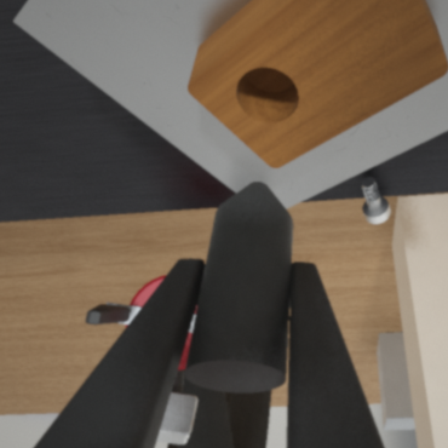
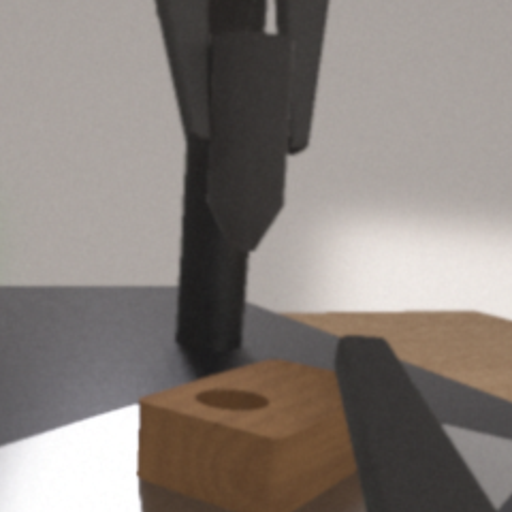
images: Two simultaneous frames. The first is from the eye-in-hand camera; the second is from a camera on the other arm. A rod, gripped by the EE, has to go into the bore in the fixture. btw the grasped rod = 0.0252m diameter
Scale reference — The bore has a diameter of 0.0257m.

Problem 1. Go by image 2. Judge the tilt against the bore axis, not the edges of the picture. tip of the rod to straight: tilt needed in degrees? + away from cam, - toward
+2.0°
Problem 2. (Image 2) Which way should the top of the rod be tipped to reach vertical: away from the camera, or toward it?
toward
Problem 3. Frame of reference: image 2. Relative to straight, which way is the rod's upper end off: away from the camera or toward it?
Its upper end is off away from the camera.
